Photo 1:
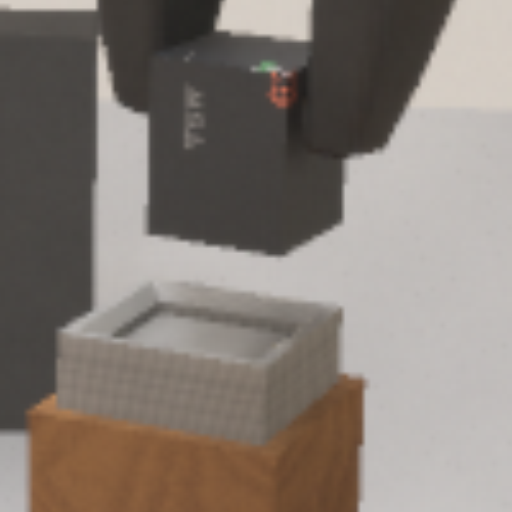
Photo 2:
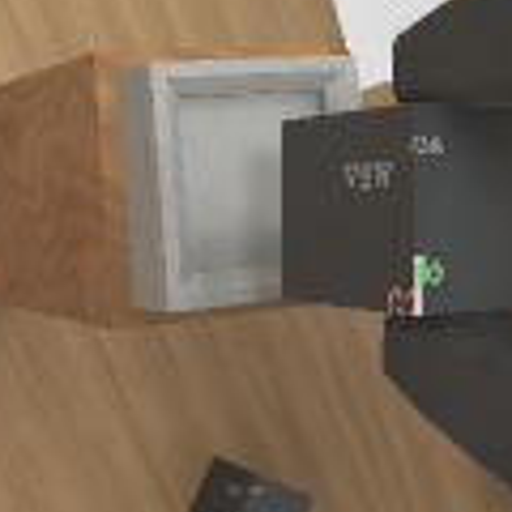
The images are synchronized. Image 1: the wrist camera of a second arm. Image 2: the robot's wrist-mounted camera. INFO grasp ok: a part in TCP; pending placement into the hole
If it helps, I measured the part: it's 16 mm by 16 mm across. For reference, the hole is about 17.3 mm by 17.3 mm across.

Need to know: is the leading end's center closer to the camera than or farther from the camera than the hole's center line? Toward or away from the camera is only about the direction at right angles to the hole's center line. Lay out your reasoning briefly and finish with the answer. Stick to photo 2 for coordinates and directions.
Photo 2: leading end at (354, 209), hole at (268, 178)
Photo 1: leading end at (245, 228), hole at (202, 319)
Let g be the gap along the axis, d the offset away from photo 2's camera, and s the offset downward in photo 2
s ≈ 3.2 mm
In photo 2 it looks 8.0 mm out along the axis: 0.5 g + 0.87 d - 0.02 s = 8.0
In photo 1 it looks 10.2 mm out along the axis: 0.95 g + 0.28 d - 0.13 s = 10.2
Solving: g = 10.2 mm, d = 3.4 mm
Answer: Farther
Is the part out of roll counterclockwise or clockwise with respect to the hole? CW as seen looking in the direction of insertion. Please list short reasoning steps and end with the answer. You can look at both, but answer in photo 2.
Across its leading end, its midline runs from (353, 122) to (354, 295)
Matched to the hole, that would run from (348, 122) to (359, 295)
So it's rolled about 4° clockwise
Answer: Clockwise
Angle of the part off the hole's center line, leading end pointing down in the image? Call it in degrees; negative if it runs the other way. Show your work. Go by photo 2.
Leading end at (354, 209)
20 mm back along its center line: (492, 207)
If it were straight, that would be at (492, 207)
The difference has a component of 0.4 px down in the image
At about 12.82 px/mm, that's 0.4 / 12.82 = 0.0 mm
Its back end leans asin(0.0 / 20) = 0° that way
Answer: 0
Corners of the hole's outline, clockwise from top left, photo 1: (98, 328), (160, 287), (304, 310), (247, 353)
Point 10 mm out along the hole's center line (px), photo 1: (204, 232)
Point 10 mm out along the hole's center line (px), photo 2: (321, 175)
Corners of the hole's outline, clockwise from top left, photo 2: (183, 95), (333, 87), (345, 257), (197, 275)
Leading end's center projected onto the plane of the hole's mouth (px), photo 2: (299, 209)
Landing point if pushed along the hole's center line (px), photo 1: (242, 315)
